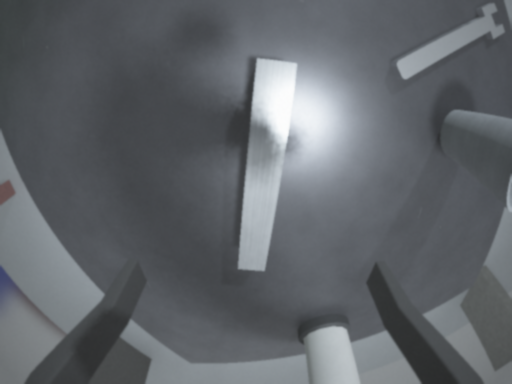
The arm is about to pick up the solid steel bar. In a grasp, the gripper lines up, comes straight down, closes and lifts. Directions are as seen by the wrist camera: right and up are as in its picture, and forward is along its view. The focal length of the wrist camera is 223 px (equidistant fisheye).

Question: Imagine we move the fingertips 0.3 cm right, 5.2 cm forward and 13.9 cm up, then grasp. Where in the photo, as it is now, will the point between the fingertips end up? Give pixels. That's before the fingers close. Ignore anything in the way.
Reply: (260, 44)

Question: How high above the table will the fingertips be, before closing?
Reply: 1.0 cm

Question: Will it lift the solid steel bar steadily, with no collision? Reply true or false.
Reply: false

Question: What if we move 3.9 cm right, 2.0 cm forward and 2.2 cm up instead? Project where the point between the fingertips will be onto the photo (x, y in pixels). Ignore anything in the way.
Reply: (337, 218)

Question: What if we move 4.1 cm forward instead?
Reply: (256, 252)

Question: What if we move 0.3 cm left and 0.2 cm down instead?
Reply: (248, 283)

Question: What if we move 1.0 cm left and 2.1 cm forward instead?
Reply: (236, 263)
